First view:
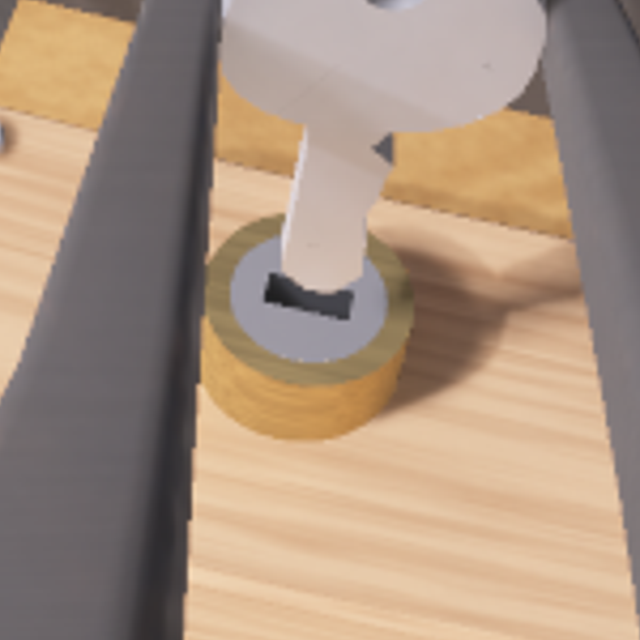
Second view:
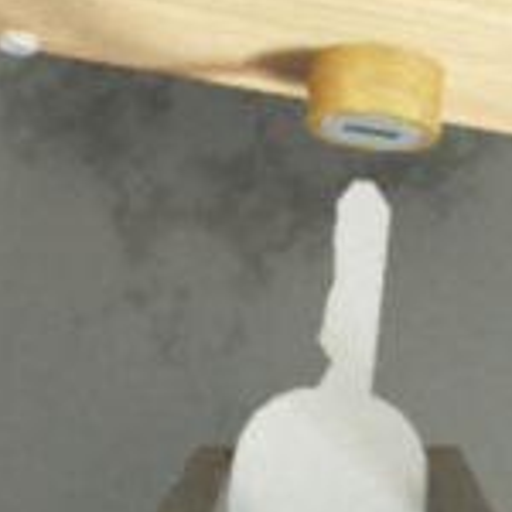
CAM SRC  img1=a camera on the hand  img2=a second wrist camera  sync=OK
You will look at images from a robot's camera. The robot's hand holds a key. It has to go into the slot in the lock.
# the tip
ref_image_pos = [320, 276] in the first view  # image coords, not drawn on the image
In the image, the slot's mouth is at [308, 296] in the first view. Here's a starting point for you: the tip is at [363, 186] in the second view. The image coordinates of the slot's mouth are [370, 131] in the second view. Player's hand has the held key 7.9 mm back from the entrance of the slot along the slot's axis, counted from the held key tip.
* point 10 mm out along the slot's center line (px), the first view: [323, 224]
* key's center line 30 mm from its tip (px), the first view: [372, 63]
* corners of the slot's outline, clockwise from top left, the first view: [269, 272], [355, 292], [348, 321], [262, 301]
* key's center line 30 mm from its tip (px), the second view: [333, 446]
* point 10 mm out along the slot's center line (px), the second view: [361, 209]
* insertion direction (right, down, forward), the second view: [0.11, -0.93, 0.35]
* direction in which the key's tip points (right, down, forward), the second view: [0.11, -0.88, 0.46]
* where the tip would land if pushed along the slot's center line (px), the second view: [371, 123]
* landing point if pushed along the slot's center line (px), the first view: [309, 332]
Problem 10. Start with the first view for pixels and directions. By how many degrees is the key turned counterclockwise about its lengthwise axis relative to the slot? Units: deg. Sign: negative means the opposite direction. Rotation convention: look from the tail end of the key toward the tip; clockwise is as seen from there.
12
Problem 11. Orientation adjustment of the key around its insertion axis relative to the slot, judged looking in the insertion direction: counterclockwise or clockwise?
clockwise
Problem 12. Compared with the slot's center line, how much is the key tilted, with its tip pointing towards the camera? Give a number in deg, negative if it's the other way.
-7
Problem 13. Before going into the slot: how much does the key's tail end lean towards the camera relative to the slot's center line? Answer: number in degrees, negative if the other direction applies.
7
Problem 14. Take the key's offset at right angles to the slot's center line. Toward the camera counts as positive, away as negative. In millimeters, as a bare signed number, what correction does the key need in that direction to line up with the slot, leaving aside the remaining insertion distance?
-3.4
